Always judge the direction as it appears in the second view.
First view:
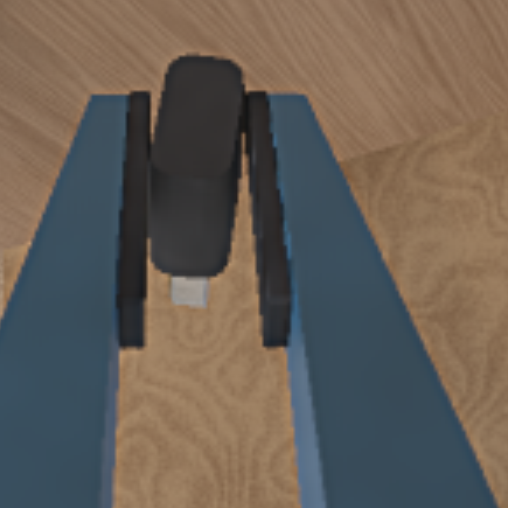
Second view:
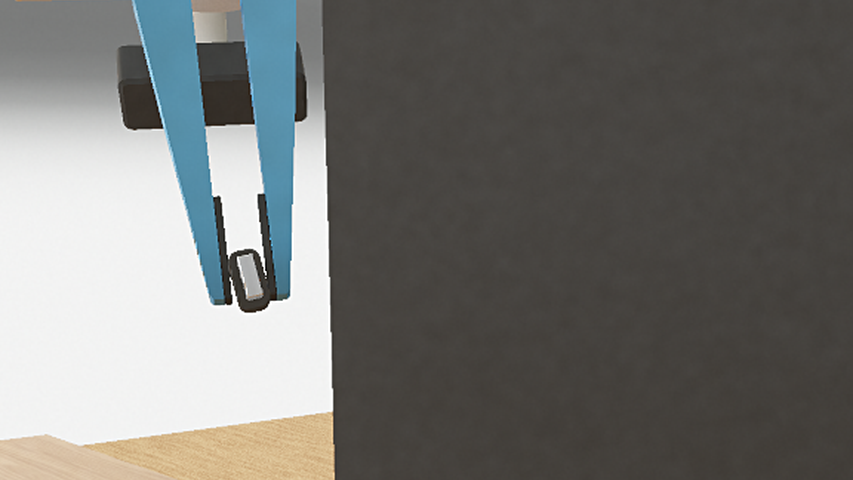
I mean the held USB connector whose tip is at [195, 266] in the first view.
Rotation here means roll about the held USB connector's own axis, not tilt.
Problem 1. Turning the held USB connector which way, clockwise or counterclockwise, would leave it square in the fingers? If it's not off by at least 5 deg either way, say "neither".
Clockwise
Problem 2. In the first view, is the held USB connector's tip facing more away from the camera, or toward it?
Away
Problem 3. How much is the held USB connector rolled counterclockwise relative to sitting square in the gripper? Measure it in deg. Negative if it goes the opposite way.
9
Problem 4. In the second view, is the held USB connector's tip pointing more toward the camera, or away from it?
Toward
